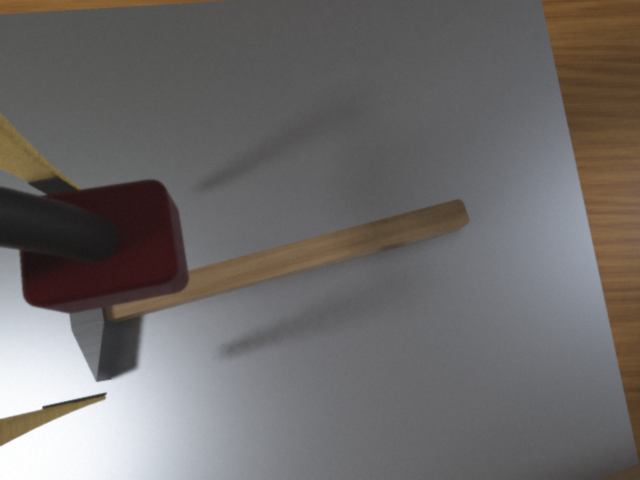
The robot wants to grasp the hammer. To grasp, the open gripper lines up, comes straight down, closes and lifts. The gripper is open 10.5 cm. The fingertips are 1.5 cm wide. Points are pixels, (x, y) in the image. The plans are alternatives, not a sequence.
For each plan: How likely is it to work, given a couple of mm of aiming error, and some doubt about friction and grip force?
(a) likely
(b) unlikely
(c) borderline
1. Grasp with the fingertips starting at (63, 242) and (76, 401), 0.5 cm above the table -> b
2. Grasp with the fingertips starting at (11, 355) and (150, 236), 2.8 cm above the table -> b
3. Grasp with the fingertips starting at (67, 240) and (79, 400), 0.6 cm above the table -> b
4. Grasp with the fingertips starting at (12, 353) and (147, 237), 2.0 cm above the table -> c
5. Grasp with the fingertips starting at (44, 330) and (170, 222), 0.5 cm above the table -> a
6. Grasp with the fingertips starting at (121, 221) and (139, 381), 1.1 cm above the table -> a
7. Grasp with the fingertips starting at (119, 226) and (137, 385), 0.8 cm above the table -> a
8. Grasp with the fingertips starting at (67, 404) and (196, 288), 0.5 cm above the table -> b
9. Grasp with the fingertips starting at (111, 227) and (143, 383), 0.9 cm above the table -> a
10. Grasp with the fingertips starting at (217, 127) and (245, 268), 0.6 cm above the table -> b
